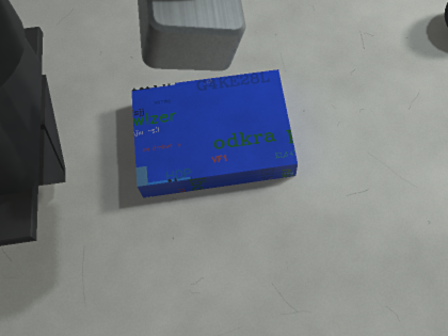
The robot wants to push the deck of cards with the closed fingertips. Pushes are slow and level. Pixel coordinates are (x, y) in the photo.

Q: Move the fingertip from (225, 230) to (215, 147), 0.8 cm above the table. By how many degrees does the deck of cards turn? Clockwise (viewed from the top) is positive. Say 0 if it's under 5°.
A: 0
